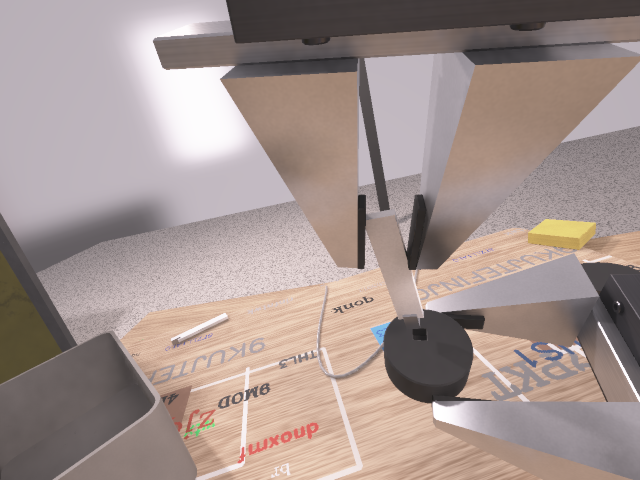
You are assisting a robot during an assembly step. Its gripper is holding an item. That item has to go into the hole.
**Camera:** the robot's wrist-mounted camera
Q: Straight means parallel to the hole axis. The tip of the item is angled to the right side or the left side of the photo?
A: It is angled to the right side.
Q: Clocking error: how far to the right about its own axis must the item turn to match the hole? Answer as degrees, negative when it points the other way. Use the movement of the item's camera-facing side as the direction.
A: -1
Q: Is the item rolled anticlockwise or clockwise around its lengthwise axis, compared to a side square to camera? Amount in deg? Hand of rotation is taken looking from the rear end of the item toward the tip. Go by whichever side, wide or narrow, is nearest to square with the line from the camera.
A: Clockwise, 13 deg
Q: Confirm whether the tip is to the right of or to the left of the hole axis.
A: Left
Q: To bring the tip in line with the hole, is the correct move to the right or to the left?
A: Right
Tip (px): (413, 323)
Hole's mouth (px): (419, 333)
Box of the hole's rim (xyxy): [412, 327, 427, 340]
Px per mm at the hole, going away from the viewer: 2.0
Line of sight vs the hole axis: 33 deg
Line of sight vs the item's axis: 35 deg
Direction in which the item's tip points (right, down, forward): [0.36, 0.73, 0.59]
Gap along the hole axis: 7.3 mm
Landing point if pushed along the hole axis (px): (413, 333)
